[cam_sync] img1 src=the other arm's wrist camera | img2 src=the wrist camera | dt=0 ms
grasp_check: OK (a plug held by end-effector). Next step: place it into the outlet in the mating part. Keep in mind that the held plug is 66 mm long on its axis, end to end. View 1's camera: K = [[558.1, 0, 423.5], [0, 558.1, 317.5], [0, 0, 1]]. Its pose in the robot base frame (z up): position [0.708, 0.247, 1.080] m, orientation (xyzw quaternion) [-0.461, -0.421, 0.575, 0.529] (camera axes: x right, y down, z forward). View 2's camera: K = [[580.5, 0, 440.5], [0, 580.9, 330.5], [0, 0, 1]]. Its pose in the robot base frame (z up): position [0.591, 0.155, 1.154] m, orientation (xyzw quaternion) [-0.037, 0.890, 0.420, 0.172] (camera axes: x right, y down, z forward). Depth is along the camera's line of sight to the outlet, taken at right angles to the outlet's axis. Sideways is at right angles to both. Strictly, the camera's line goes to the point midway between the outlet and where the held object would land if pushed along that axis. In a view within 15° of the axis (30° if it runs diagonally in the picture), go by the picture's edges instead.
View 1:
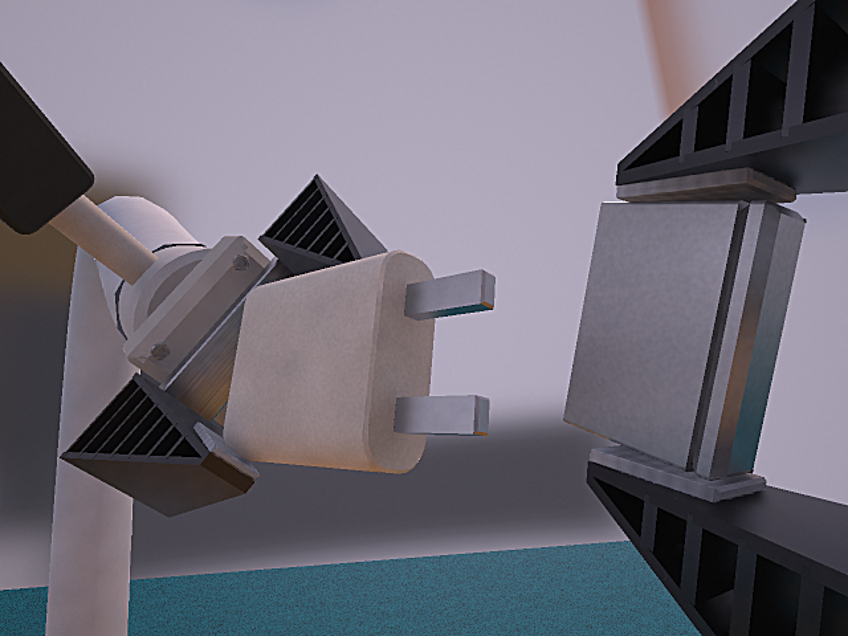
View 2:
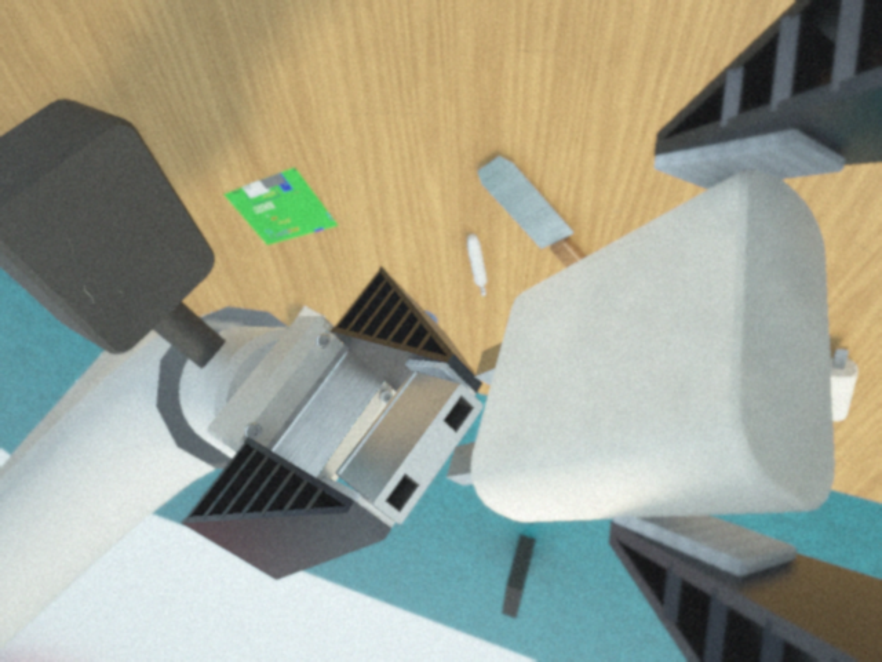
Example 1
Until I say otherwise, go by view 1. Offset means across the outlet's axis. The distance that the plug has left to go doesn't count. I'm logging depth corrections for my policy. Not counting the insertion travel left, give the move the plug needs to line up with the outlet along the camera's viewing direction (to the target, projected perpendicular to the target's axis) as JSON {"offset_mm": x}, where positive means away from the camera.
{"offset_mm": 6.8}
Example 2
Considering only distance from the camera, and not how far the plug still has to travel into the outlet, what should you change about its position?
Move it farther from the camera
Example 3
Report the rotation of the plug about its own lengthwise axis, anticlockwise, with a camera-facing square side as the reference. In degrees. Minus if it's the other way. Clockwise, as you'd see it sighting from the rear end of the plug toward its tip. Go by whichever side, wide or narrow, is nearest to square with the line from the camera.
15
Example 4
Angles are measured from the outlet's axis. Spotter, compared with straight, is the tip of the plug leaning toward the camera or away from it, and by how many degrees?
Away from the camera, 12°
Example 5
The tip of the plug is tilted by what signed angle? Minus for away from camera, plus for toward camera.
-12°
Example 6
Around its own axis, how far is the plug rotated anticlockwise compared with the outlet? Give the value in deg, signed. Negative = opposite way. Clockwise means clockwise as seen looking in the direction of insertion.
11
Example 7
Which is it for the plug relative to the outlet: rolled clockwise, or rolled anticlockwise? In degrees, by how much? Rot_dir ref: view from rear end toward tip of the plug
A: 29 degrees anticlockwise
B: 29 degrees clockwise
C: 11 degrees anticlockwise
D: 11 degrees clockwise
C
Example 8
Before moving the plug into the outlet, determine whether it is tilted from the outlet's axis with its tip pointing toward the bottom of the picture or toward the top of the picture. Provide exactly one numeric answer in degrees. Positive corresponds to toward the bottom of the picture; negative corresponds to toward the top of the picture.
-18
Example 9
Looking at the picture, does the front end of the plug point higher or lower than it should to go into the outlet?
higher
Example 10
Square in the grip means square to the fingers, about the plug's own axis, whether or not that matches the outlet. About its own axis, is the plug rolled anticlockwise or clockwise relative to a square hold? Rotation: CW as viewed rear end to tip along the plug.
Clockwise
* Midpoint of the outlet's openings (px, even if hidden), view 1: (601,315)
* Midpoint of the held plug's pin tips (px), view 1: (487,350)
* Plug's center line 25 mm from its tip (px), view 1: (382,360)
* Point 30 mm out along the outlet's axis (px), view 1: (476,291)
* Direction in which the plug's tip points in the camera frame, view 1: [0.76, -0.11, -0.64]
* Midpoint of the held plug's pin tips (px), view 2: (471,415)
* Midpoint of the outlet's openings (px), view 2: (431,452)
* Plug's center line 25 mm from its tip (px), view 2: (552,390)
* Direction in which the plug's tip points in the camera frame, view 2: [-0.50, 0.29, 0.81]
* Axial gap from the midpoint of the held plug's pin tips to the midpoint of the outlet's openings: 15.6 mm
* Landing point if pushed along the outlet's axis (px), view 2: (432,400)
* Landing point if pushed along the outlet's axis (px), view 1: (556,372)
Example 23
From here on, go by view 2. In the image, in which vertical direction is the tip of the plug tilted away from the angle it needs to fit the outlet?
Down
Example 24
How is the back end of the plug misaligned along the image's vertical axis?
Tilted up
